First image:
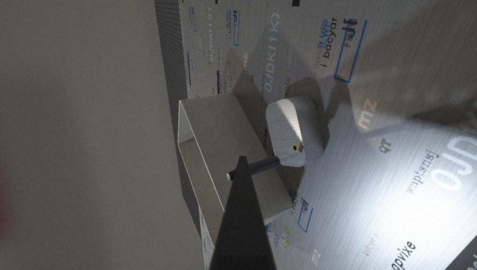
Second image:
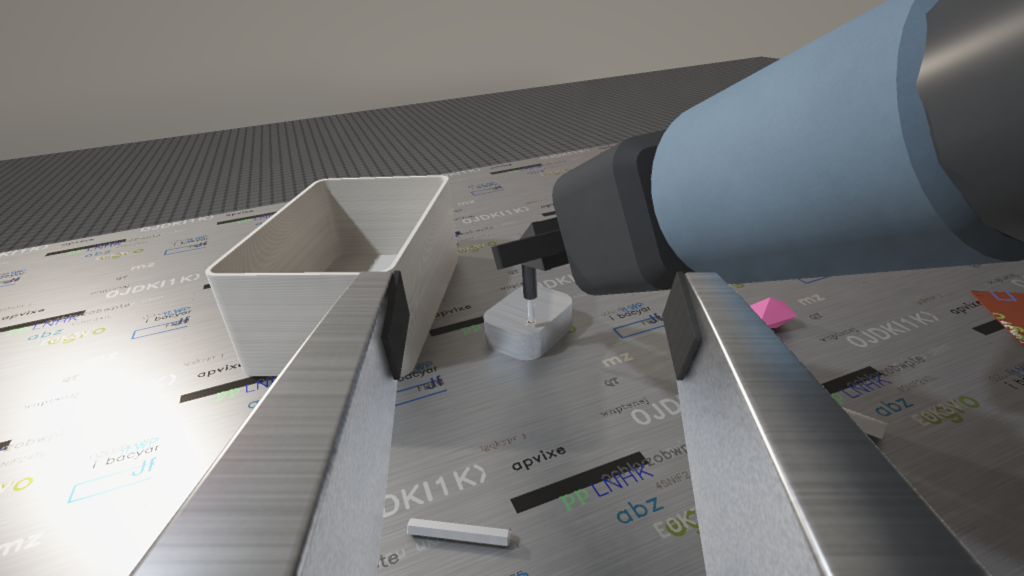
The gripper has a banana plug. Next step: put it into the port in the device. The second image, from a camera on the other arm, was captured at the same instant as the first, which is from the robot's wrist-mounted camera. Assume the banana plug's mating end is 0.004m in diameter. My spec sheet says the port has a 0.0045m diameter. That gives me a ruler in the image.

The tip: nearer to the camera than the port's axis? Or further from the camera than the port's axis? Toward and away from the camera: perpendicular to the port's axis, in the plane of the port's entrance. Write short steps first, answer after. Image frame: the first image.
The first image: tip at (295, 154), port at (294, 147)
The second image: tip at (531, 321), port at (531, 321)
Let g be the gap along the axis, d the offset away from the first image's camera, and s the offset downward in the first image
s ≈ 5.3 mm
In the first image it looks 1.3 mm out along the axis: 0.79 g + 0.61 d - 0.01 s = 1.3
In the second image it looks 0.3 mm across the axis (right is positive): -0.91 d - 0.42 s = 0.3
Solving: g = 3.9 mm, d = -2.8 mm
Final answer: Nearer
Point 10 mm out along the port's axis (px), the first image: (285, 151)
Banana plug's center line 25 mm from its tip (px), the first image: (269, 163)
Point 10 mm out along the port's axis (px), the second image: (530, 307)
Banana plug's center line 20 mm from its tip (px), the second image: (530, 293)
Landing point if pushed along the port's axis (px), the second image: (532, 326)
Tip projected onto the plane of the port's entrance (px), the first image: (299, 153)
